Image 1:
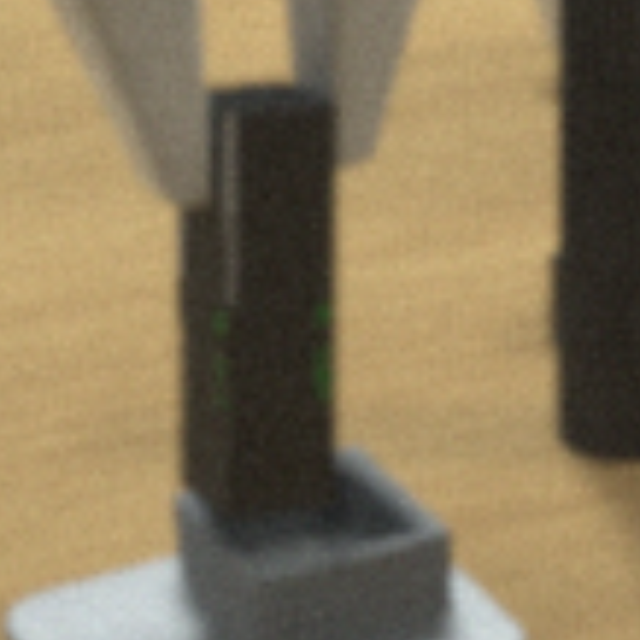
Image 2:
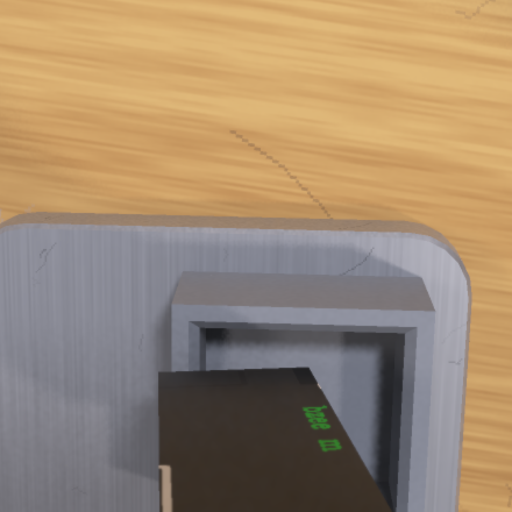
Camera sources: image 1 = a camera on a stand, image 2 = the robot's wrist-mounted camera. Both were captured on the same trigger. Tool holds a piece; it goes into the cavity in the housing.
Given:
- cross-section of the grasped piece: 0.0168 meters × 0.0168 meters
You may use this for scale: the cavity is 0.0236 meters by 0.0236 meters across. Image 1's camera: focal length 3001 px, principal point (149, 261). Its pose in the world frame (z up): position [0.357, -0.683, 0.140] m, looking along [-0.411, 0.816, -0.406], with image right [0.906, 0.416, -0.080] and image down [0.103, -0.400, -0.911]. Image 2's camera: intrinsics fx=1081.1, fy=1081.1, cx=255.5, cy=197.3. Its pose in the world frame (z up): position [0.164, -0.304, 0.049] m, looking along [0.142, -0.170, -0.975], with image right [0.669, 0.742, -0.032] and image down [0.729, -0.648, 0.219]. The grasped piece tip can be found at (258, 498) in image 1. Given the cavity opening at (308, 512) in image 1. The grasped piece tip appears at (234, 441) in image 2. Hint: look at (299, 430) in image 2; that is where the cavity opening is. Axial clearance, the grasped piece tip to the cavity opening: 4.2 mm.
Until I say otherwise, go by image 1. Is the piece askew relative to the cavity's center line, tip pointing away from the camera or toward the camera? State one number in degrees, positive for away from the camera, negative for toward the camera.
-9.8

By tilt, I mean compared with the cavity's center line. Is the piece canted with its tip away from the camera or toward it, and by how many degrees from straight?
Tip toward the camera, 9.8°

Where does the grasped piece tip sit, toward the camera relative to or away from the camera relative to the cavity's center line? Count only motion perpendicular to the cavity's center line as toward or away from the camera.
toward

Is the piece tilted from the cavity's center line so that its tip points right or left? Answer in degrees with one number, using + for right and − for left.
-3.4

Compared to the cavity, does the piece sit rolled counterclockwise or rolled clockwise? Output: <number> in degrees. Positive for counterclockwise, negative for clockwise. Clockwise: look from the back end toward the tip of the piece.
1.4

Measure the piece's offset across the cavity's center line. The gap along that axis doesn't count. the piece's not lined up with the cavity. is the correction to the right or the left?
to the right

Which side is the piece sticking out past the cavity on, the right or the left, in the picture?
left
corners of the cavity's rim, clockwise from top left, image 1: (200, 498), (347, 458), (420, 526), (267, 569)
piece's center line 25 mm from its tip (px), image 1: (256, 327)
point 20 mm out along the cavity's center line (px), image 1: (300, 387)
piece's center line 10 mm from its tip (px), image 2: (241, 471)
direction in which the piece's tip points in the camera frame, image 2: [-0.09, -0.09, 0.99]
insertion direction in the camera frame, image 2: [0.03, -0.22, 0.98]
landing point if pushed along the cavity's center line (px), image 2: (236, 425)
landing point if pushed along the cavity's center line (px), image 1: (260, 524)

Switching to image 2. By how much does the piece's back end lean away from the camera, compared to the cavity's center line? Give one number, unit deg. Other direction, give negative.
-8.0

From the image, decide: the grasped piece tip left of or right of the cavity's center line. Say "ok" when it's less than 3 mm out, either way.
left

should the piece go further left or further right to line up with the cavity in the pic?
further right
